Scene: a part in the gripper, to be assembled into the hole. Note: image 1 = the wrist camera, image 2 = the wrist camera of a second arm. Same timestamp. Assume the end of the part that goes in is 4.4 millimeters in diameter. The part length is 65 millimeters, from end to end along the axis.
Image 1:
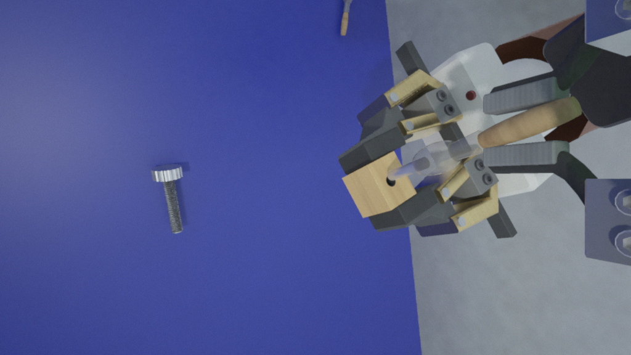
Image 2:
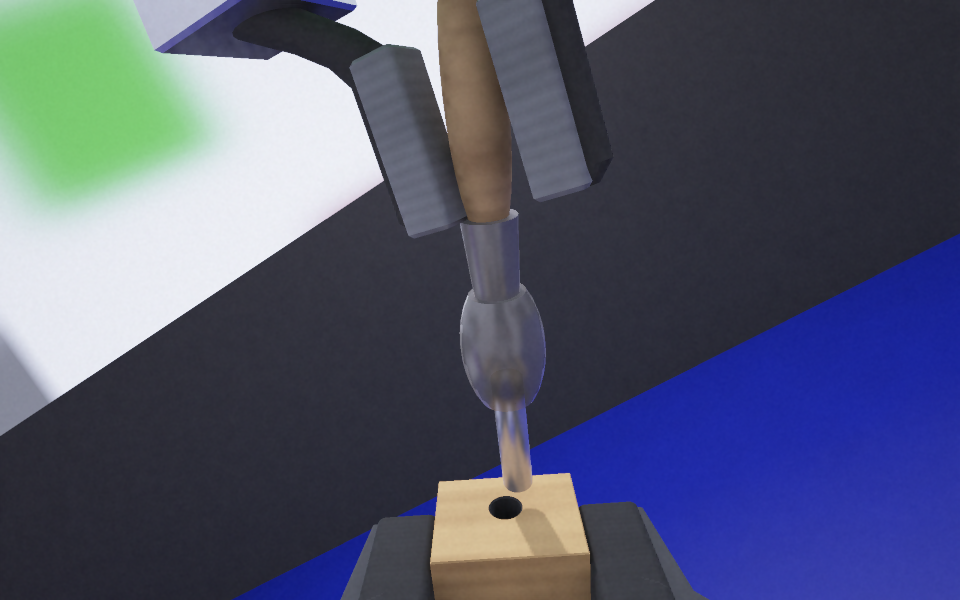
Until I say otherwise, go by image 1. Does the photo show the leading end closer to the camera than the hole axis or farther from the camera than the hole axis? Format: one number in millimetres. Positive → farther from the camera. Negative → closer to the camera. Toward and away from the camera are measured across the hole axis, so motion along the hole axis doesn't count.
-2

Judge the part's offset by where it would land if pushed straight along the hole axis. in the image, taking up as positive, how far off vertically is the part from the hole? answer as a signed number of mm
+2 mm

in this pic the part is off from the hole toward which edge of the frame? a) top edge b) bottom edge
a

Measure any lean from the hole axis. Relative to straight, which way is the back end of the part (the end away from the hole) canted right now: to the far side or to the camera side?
Far side
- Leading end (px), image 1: (391, 175)
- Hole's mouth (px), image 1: (390, 180)
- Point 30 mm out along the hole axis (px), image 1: (445, 159)
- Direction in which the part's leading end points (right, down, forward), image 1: [-0.49, 0.26, 0.83]
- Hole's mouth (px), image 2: (505, 507)
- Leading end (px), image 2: (518, 482)
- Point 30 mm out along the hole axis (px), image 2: (490, 319)
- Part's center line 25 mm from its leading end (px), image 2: (501, 333)
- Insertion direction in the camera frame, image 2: [0.08, 0.94, 0.33]
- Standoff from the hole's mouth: 3 mm
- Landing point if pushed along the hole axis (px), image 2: (519, 500)
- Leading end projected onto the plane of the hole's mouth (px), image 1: (386, 177)

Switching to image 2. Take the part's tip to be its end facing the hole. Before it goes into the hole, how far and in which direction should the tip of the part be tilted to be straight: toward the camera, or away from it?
5° toward the camera

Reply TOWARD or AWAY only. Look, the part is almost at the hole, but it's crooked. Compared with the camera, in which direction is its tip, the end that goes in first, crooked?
AWAY
